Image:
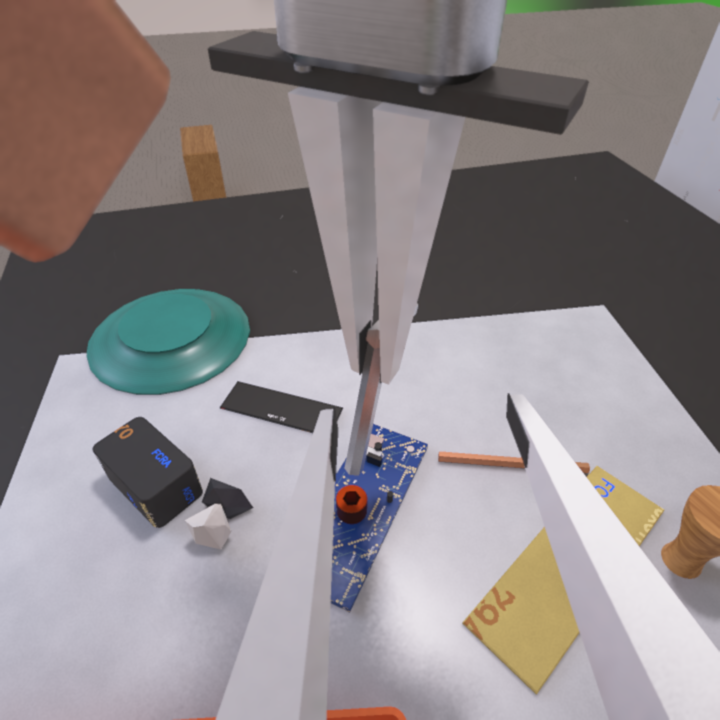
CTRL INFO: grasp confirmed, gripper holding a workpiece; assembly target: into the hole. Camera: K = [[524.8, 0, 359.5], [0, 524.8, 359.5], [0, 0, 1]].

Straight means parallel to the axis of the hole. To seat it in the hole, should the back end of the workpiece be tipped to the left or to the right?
left
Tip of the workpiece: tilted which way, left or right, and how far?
8° to the left
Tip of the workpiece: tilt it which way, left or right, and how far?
8° to the right
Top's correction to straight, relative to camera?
7° toward the camera.
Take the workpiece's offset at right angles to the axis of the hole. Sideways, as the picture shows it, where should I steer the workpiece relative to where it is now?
Further left
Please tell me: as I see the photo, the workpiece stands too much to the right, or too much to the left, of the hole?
Too much to the right
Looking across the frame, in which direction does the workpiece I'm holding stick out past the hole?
To the right.
